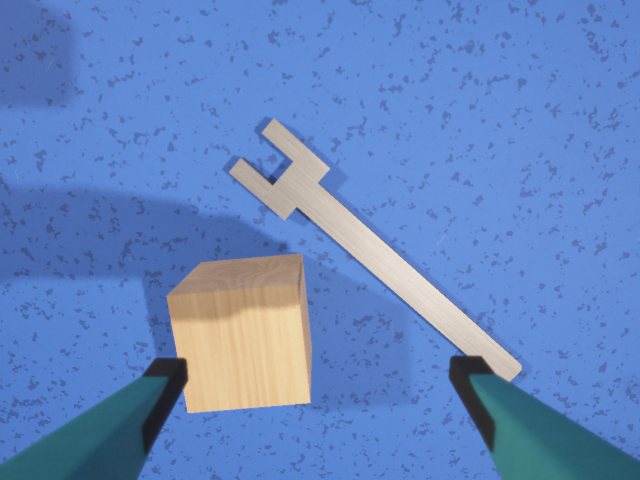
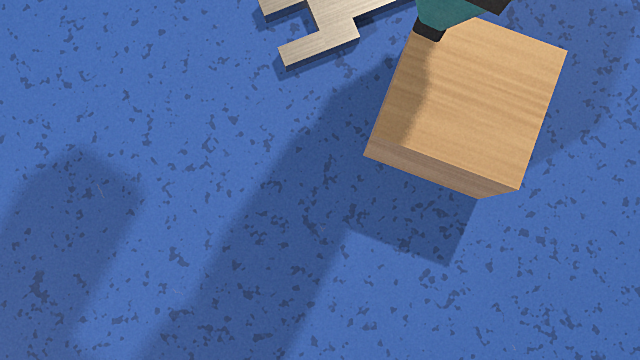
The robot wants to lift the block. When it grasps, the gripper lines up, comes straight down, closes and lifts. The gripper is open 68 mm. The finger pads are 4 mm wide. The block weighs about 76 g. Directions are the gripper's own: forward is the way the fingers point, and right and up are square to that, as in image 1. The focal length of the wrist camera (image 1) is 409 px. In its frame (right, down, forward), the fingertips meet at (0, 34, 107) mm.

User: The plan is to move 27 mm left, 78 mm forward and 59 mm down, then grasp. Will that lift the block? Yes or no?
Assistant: No

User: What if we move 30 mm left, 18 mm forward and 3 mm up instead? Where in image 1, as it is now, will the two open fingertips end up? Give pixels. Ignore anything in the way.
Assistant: (104, 329) and (330, 327)

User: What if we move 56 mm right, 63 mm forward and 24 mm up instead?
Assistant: (373, 230) and (543, 229)

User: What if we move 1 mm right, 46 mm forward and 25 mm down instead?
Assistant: (232, 365) and (409, 363)

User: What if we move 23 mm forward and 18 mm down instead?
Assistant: (213, 382) and (423, 380)
